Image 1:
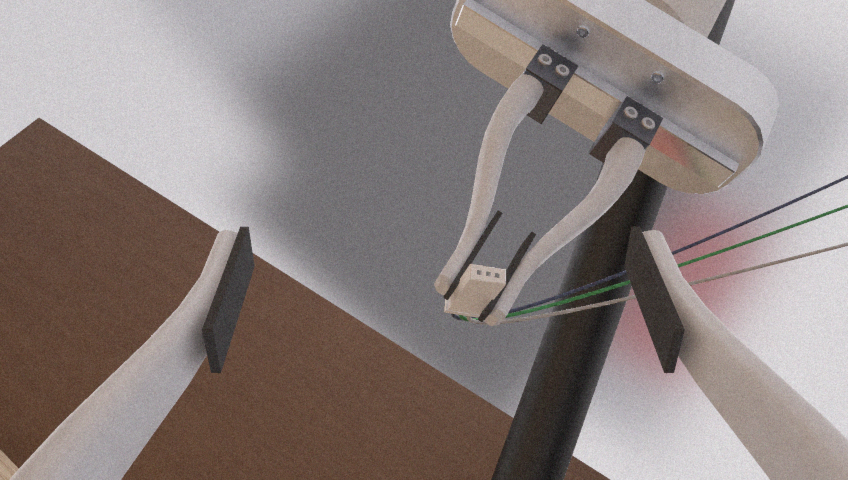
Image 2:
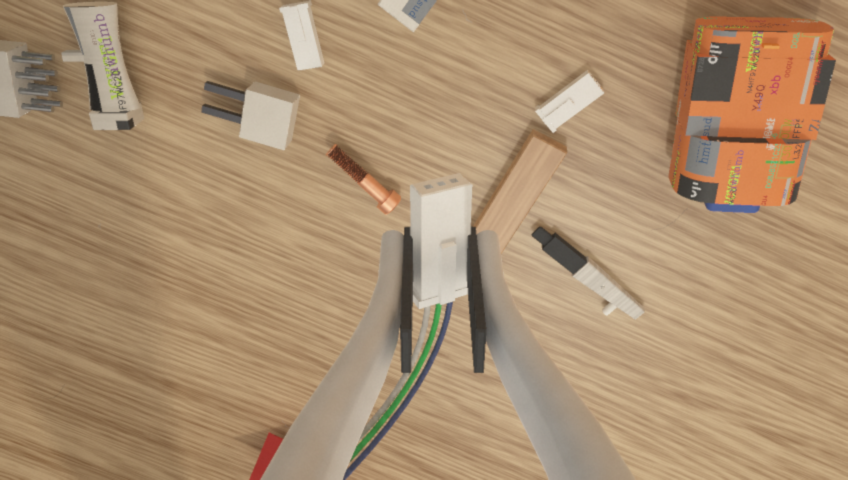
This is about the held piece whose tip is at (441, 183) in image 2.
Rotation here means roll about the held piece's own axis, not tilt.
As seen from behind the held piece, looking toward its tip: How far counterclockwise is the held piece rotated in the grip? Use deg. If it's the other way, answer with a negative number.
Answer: -26.0
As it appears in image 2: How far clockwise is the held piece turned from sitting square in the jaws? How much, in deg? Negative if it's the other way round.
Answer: -26.0
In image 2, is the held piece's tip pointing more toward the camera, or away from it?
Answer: toward
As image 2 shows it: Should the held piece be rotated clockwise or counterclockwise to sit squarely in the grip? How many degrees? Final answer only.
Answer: 26.0° clockwise
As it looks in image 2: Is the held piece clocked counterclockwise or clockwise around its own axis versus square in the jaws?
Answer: counterclockwise
